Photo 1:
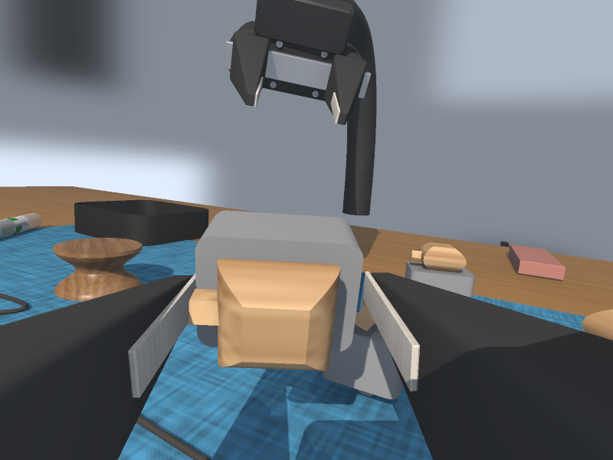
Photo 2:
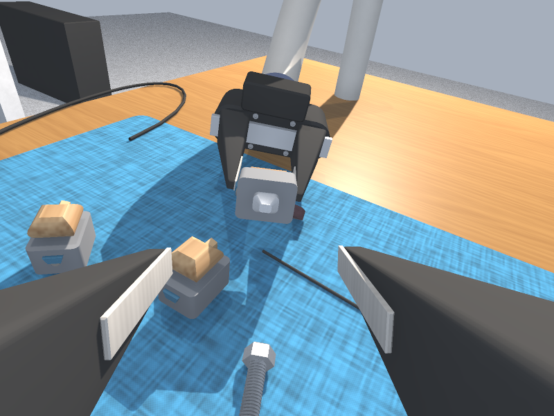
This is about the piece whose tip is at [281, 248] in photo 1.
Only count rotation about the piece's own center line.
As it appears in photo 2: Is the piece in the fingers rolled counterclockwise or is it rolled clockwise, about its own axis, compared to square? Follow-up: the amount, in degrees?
4 degrees counterclockwise
